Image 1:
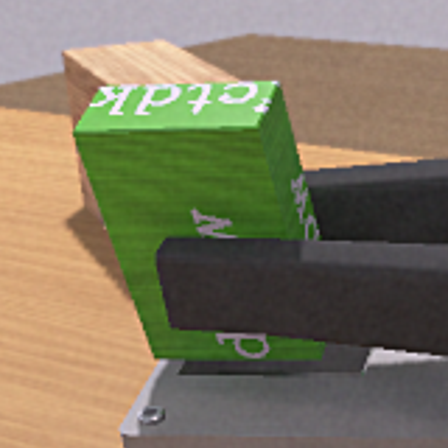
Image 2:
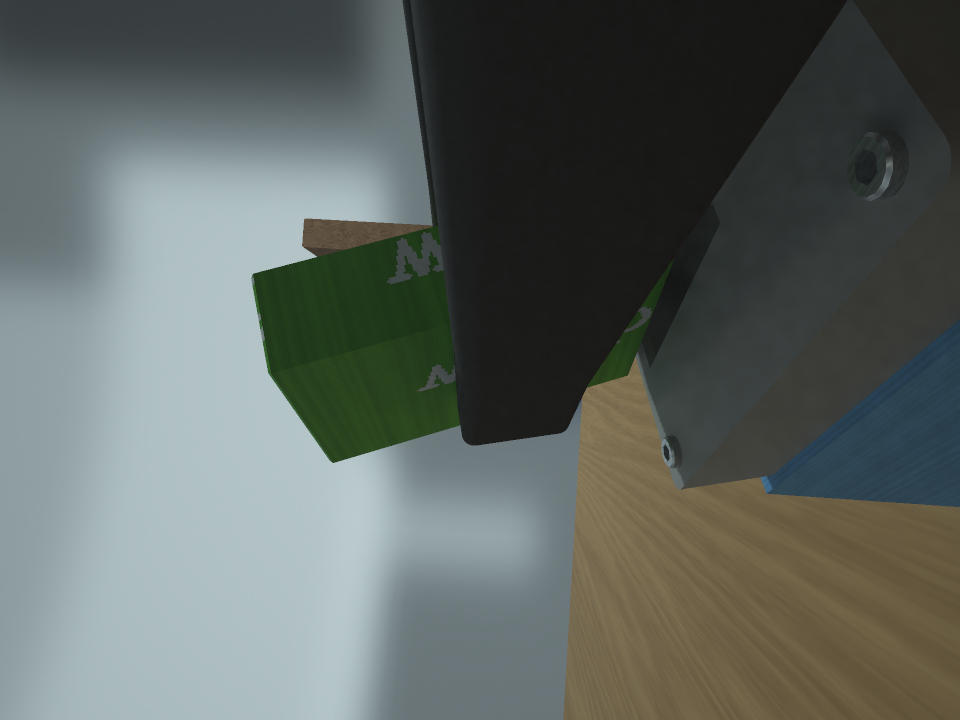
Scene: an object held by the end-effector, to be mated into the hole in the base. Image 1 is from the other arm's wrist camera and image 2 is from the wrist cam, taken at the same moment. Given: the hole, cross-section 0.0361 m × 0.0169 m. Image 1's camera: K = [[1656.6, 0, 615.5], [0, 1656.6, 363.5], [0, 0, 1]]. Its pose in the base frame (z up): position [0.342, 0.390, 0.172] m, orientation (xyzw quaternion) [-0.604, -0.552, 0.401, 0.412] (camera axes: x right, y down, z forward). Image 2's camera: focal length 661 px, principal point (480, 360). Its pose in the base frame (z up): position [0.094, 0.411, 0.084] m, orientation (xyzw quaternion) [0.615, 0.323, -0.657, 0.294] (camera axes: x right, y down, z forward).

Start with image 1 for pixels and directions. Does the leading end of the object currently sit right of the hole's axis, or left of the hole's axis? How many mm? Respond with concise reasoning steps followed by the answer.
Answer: Tip at (248, 335), hole at (282, 350)
Gap along the axis ≈ 3.9 mm
Pushed straight in, it lands at (251, 351)
Its miss has a component of 30.5 px left
Scale that way ≈ 4.95 px/mm
Offset = 30.5 / 4.95 = 6.2 mm
=> left, 6.2 mm
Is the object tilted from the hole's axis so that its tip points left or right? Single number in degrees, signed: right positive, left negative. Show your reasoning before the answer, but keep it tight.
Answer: Tip at (248, 335)
50 mm back along its center line: (184, 129)
If it were straight, that would be at (202, 110)
The difference has a component of 21.5 px left
At about 5.49 px/mm, that's 21.5 / 5.49 = 3.9 mm
Its back end leans asin(3.9 / 50) = 4° that way, so its tip points right
=> 4
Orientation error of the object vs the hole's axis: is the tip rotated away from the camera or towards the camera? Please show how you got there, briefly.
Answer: Tip at (248, 335)
50 mm back along its center line: (184, 129)
If it were straight, that would be at (202, 110)
The difference has a component of 13.4 px towards the camera
At about 2.1 px/mm, that's 13.4 / 2.1 = 6.4 mm
Its back end leans asin(6.4 / 50) = 7° that way, so its tip points away from the camera
=> away
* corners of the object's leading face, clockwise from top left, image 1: (179, 313), (337, 311), (320, 359), (157, 360)
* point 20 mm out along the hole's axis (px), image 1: (266, 265)
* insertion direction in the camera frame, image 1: [0.05, 0.84, 0.54]
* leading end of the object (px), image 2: (629, 286)
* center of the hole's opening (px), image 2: (660, 256)
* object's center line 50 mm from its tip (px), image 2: (328, 371)
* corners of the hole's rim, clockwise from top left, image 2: (674, 126), (714, 221), (649, 359), (624, 280)
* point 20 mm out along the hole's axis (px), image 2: (534, 272)
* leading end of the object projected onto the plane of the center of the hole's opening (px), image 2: (652, 283)
